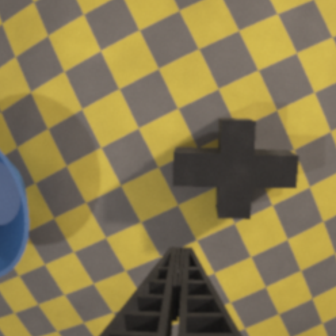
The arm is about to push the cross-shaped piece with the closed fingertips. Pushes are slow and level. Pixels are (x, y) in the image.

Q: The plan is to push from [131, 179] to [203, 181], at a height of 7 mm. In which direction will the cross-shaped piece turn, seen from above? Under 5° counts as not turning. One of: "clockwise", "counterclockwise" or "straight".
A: counterclockwise
